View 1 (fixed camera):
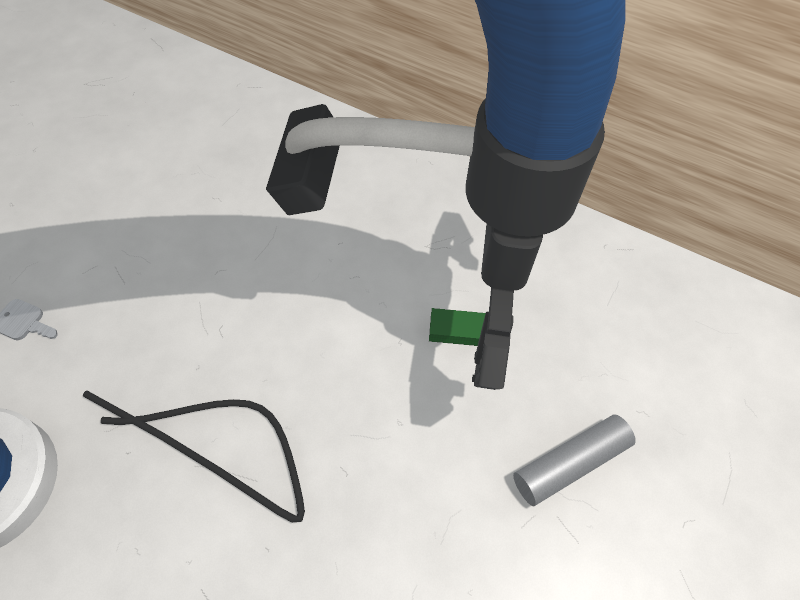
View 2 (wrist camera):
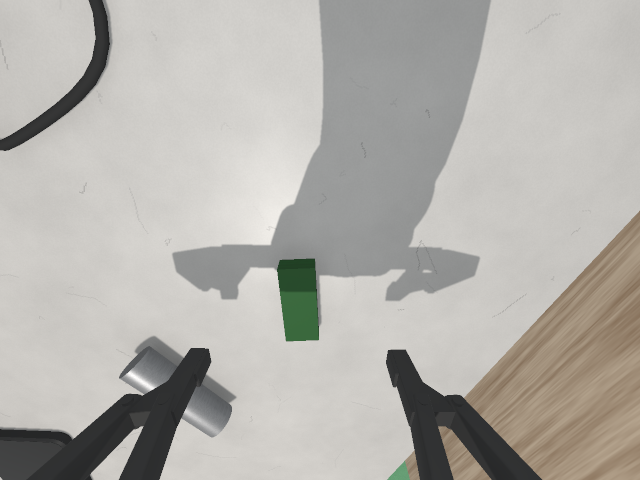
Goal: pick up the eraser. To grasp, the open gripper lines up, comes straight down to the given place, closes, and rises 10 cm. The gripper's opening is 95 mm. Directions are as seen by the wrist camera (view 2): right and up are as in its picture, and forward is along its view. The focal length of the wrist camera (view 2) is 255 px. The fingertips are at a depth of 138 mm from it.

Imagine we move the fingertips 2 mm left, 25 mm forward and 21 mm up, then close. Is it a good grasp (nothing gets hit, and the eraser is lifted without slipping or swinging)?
Yes.

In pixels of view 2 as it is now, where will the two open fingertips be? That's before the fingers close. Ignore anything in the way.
(225, 304) and (374, 305)

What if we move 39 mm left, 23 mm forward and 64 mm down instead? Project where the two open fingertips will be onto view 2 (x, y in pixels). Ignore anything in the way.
(163, 439) and (315, 439)
